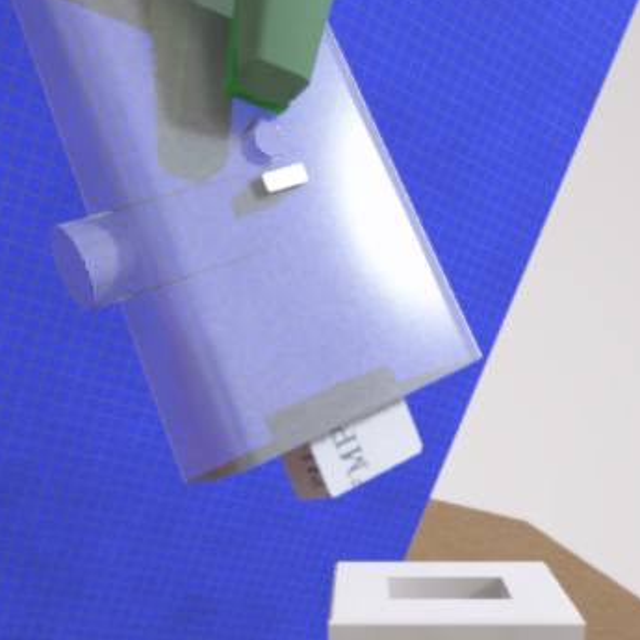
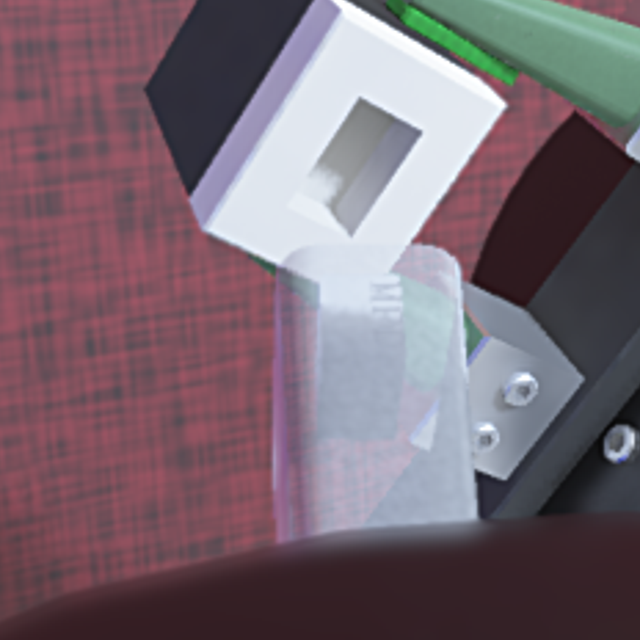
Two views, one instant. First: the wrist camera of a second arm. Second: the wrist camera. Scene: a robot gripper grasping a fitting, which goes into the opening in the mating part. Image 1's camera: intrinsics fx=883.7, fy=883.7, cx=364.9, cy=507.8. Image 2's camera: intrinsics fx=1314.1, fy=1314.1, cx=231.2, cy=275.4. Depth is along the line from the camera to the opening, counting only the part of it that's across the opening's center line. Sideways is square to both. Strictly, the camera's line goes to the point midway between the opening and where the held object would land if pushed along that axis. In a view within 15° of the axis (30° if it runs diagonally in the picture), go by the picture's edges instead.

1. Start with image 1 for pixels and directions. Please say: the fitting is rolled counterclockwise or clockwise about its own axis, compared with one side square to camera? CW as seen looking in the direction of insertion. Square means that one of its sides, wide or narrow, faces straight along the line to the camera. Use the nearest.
counterclockwise
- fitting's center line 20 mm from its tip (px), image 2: (366, 500)

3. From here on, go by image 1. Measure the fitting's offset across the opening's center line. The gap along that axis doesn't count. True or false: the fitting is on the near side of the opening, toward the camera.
True

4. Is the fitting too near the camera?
Yes
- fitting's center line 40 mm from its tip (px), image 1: (203, 90)
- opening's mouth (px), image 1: (447, 587)
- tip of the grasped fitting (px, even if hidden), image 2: (355, 316)
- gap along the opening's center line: 12.8 mm
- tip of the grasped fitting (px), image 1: (361, 476)
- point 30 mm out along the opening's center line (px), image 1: (453, 305)
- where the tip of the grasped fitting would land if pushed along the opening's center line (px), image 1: (361, 593)
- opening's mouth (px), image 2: (355, 169)
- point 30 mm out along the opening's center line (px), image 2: (463, 324)

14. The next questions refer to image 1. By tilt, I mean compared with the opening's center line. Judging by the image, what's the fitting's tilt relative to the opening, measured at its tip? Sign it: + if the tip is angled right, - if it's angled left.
22°

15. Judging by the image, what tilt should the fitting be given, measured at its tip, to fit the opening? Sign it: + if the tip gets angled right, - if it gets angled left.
-22°
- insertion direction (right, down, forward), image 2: [-0.20, -0.47, 0.86]

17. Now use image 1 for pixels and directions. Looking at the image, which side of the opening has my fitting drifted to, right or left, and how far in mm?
Left, 9.3 mm
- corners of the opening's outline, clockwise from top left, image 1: (387, 576), (501, 576), (512, 599), (388, 599)
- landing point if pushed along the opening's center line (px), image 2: (319, 253)

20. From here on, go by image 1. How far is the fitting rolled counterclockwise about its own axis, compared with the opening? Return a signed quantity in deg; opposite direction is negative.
34

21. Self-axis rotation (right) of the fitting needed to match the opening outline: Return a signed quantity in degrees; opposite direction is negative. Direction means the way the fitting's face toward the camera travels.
-34
